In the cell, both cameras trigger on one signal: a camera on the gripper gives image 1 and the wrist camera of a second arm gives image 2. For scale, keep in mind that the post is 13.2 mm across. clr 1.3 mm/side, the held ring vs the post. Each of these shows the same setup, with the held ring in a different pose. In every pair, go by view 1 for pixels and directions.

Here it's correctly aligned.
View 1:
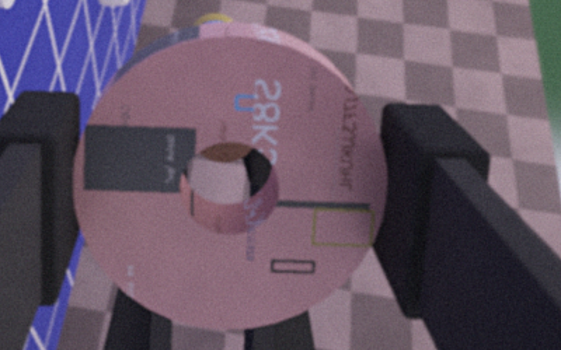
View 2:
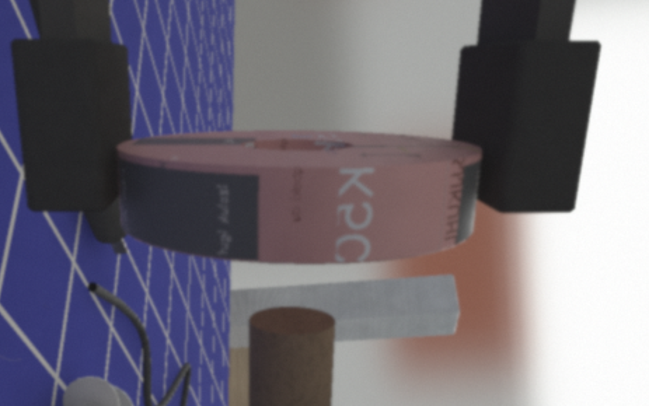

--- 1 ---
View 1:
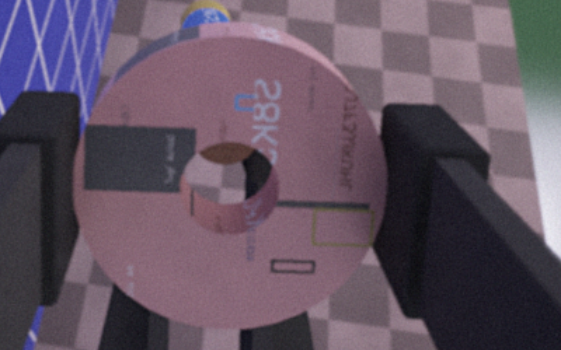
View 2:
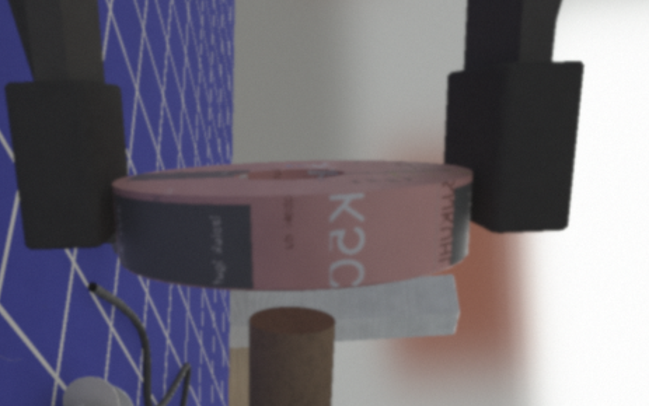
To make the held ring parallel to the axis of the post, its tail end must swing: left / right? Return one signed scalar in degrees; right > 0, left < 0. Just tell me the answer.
2

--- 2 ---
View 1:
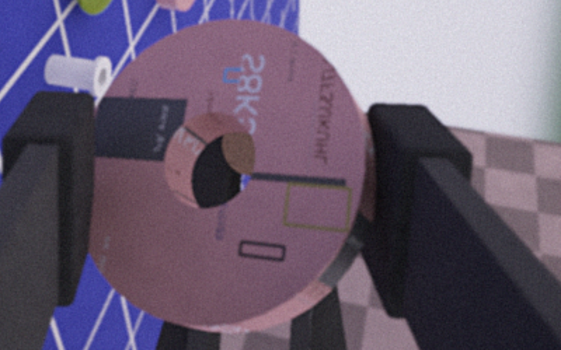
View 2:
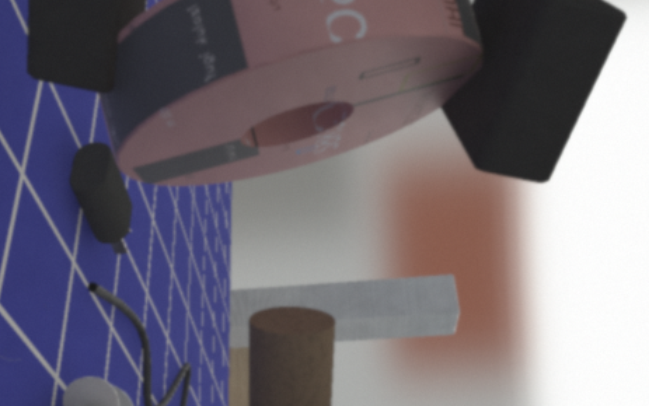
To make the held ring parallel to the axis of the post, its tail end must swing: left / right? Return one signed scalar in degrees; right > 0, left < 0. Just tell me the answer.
13
